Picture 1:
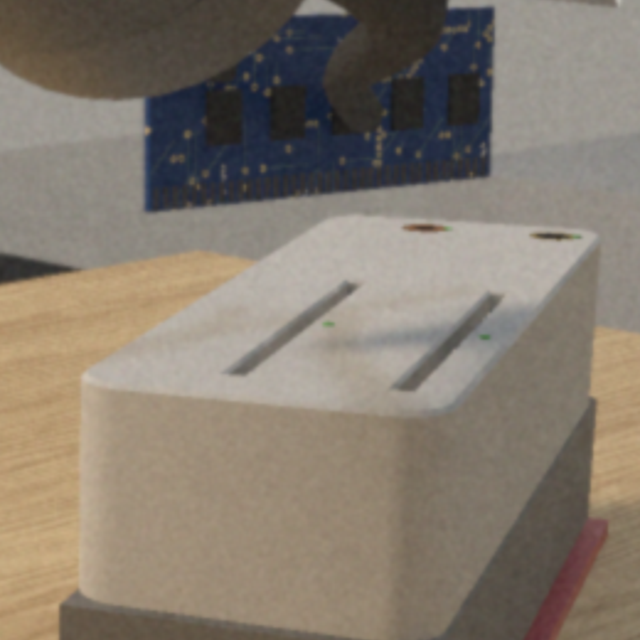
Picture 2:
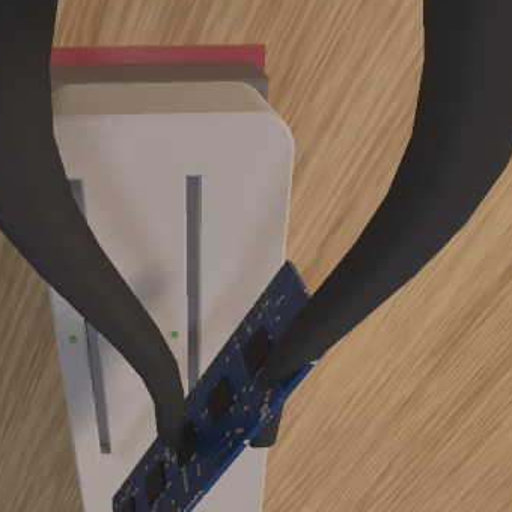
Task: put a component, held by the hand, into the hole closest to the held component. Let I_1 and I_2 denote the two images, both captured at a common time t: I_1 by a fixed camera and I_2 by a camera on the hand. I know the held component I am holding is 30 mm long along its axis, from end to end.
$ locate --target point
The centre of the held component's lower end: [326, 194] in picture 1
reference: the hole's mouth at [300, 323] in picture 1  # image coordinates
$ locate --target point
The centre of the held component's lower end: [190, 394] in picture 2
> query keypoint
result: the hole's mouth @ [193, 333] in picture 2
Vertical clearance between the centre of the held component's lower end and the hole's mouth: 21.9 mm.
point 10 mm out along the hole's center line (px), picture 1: [302, 266]
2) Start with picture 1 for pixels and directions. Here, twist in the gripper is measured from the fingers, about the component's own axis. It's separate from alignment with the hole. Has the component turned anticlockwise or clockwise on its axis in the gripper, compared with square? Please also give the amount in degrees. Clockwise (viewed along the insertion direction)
32 degrees clockwise
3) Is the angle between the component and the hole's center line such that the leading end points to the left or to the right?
right
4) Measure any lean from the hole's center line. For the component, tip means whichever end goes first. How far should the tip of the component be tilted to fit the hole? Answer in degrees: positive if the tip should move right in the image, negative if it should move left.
-2°
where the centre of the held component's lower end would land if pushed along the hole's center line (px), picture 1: [321, 319]
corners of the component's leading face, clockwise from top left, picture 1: [152, 211], [476, 177], [483, 178], [158, 212]
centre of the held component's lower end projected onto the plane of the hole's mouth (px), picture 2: [183, 347]
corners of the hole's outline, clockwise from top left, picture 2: [186, 180], [198, 179], [198, 447], [188, 448]
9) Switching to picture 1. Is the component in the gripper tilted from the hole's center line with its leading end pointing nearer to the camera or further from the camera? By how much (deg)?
3 degrees nearer
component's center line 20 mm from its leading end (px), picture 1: [328, 75]
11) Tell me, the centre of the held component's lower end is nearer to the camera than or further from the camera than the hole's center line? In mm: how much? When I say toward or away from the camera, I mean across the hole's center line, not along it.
3.5 mm further
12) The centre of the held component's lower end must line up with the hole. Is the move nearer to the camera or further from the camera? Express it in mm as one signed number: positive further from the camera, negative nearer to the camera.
-3.5
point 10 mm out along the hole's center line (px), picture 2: [196, 353]
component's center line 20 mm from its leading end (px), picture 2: [202, 451]
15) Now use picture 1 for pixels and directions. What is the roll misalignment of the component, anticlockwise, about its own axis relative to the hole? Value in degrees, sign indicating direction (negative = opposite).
-32
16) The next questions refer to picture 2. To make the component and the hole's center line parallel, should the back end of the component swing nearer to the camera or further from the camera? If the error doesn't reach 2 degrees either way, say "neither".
nearer
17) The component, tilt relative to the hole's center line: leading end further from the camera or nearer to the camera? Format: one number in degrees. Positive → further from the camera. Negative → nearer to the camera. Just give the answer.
-3
